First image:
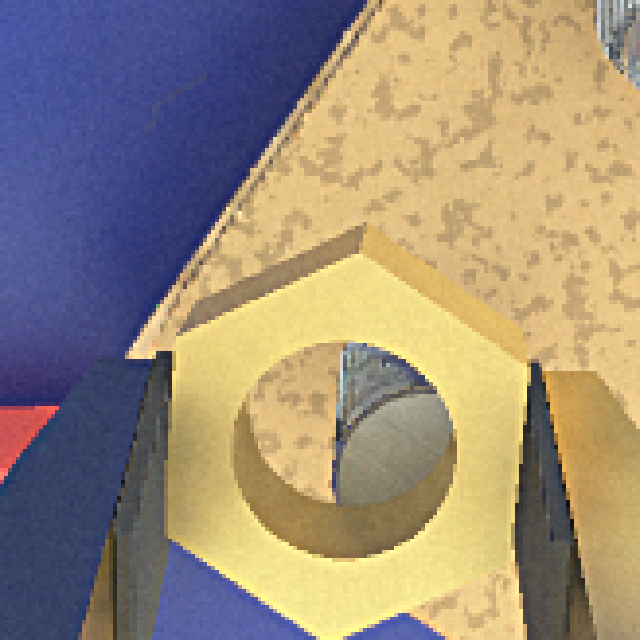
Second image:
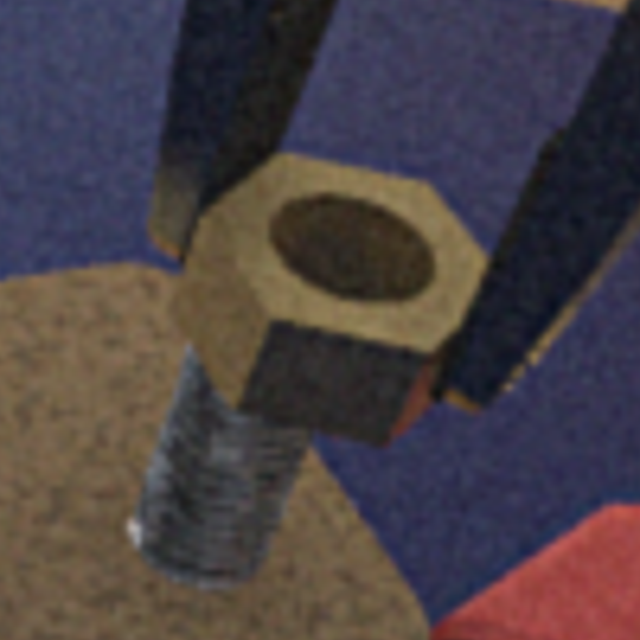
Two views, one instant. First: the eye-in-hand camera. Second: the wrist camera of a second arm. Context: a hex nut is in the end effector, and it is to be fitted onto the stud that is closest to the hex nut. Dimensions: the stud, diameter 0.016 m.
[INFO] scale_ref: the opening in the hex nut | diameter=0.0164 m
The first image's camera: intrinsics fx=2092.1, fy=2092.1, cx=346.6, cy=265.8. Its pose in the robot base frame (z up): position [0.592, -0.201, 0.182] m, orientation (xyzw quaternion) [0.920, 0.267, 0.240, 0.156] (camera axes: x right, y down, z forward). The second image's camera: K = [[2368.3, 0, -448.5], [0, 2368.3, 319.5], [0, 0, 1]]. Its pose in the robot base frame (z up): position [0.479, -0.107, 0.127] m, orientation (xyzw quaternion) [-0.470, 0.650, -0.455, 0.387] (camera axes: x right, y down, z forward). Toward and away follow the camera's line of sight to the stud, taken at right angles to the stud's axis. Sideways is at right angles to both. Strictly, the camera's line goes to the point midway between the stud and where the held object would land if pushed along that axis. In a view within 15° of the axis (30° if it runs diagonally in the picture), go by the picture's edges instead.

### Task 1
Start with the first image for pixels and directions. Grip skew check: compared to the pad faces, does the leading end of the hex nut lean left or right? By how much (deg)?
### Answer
right, 2°
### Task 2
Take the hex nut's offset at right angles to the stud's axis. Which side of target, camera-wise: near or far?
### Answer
Near.
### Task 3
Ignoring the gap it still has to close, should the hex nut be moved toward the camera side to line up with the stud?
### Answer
No
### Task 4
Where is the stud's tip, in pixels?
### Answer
[428, 482]
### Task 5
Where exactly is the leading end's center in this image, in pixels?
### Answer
[351, 406]
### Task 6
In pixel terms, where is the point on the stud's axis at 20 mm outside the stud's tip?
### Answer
[433, 562]
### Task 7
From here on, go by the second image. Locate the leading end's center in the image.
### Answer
[312, 346]
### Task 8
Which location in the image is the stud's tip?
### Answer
[285, 291]
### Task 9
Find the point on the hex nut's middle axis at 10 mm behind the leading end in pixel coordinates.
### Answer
[341, 274]
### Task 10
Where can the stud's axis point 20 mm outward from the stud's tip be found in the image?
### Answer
[338, 142]
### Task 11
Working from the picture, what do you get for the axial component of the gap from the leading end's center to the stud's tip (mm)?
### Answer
0.5 mm
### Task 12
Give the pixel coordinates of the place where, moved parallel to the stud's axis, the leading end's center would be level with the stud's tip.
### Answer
[310, 349]
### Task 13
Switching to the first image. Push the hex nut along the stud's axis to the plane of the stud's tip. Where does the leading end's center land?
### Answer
[351, 404]
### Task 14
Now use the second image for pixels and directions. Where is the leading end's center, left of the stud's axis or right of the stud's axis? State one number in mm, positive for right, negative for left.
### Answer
4.3
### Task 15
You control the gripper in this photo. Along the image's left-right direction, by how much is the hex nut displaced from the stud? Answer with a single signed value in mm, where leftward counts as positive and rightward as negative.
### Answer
-4.3 mm
